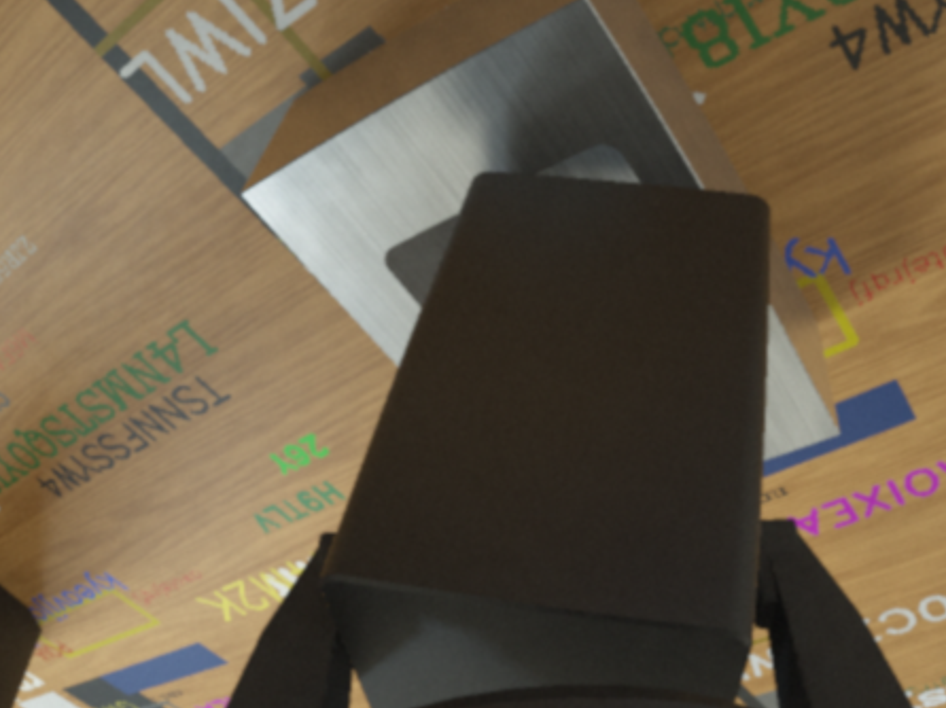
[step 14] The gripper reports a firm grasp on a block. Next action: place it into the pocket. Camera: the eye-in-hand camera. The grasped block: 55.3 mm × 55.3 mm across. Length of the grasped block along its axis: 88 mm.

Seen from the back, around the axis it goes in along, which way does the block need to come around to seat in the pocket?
Counterclockwise

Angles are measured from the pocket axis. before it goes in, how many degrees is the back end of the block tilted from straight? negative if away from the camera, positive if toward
-4°

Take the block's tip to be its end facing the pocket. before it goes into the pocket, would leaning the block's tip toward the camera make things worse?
yes

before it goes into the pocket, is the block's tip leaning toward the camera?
yes

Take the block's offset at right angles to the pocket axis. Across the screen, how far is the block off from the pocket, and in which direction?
12 mm to the right

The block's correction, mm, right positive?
-12 mm

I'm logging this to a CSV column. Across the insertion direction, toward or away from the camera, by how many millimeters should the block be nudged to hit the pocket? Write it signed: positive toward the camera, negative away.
-10

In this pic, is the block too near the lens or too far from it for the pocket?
Too near

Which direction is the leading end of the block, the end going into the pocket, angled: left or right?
right
